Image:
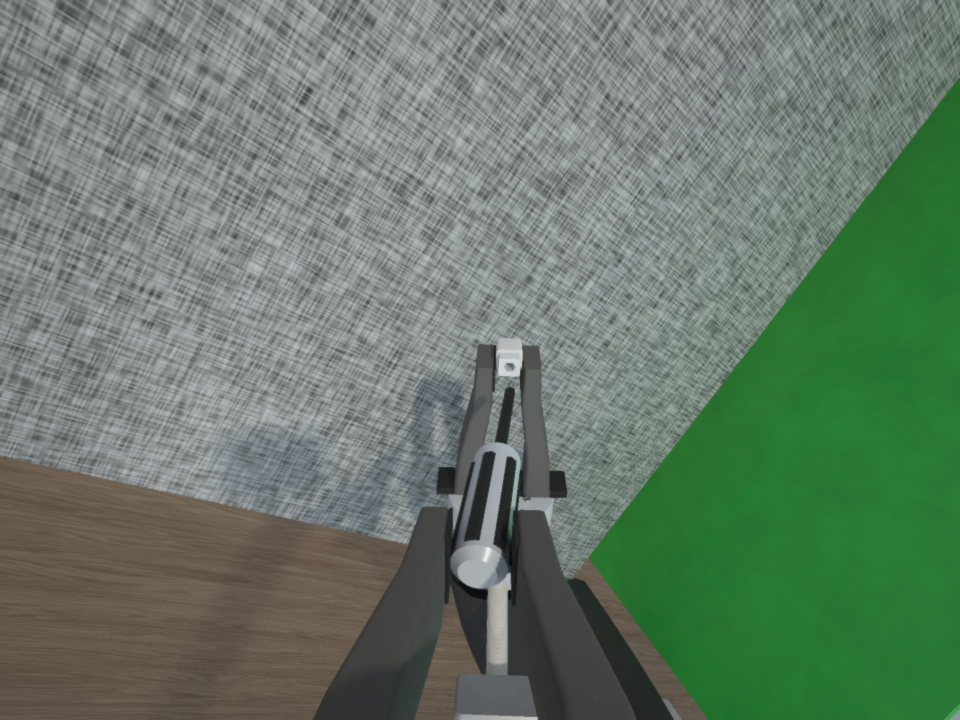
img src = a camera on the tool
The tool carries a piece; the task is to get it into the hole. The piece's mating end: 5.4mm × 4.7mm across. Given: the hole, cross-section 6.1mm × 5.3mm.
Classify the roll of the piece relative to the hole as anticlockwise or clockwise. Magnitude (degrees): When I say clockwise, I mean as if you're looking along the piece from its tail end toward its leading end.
Clockwise, 20°
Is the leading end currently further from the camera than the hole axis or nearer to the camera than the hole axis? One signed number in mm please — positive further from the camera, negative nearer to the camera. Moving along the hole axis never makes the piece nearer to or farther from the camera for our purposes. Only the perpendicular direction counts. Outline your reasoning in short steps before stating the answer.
Leading end at (510, 390), hole at (509, 367)
Gap along the axis ≈ 27.5 mm
Pushed straight in, it lands at (509, 365)
Its miss has a component of 2.5 px nearer to the camera
Scale that way ≈ 1.63 px/mm
Offset = 2.5 / 1.63 = 1.5 mm
Final answer: -1.5
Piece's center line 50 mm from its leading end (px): (499, 451)
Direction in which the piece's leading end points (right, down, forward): [0.14, -0.46, 0.88]
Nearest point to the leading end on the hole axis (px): (510, 393)
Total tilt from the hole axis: 7°
